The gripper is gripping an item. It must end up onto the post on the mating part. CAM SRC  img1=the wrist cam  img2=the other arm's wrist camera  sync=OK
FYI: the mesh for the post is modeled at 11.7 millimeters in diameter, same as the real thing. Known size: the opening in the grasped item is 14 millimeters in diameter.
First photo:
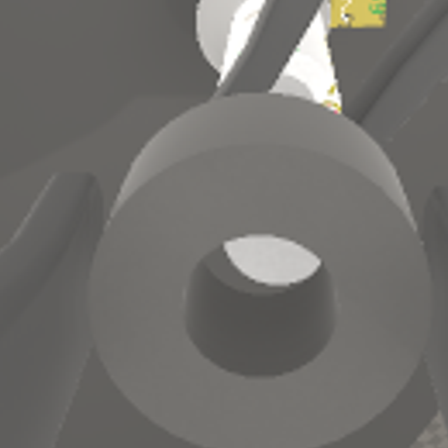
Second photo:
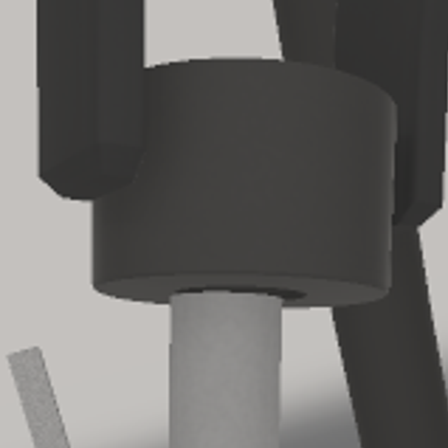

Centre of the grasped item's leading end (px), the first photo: (262, 234)
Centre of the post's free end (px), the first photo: (278, 234)
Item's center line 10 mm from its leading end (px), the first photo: (261, 272)
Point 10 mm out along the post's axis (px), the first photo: (278, 272)
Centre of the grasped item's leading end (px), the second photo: (240, 294)
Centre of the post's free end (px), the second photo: (226, 298)
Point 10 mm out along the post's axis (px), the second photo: (228, 199)
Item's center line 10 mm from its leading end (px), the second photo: (242, 195)
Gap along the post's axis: 0.6 mm
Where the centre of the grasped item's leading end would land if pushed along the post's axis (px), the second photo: (240, 299)
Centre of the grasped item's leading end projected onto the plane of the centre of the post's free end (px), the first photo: (262, 232)
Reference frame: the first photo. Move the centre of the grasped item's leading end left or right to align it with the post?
Right
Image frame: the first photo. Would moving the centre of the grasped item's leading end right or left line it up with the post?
Right
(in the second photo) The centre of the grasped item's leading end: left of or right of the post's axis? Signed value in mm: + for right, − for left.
+1.5
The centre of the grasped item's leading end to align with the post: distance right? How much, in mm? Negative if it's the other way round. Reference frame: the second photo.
-1.5
